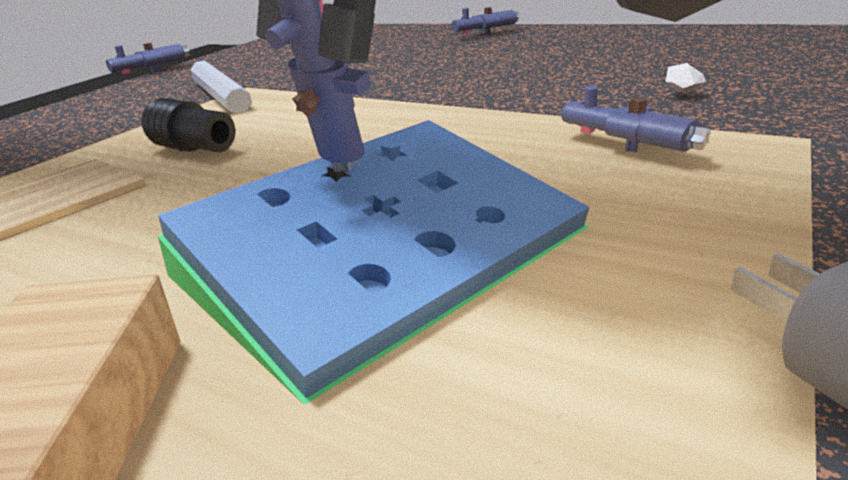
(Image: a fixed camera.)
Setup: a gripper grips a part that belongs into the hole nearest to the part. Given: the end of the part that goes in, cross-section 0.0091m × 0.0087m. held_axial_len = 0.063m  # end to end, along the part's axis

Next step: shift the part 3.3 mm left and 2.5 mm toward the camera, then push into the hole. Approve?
Not yet. Tilt the part's back end 13 deg right and 4 deg away from the camera, pivoting on its tip. Roll it 17 deg clockwise, as seen from its back end. Then make that move, and guide it straight in.
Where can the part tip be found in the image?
(345, 166)
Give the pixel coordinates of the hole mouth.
(336, 173)
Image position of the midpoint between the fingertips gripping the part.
(311, 49)
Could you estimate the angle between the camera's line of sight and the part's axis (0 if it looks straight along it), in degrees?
56 deg
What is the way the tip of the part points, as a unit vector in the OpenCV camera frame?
[0.15, 0.73, 0.67]
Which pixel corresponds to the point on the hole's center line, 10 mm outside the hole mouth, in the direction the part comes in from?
(335, 147)
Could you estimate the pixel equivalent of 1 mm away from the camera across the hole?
1.5
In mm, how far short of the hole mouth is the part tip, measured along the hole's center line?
1.3 mm
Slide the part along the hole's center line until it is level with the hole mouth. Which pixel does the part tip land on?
(345, 169)
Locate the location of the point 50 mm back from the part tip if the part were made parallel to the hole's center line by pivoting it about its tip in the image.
(343, 20)
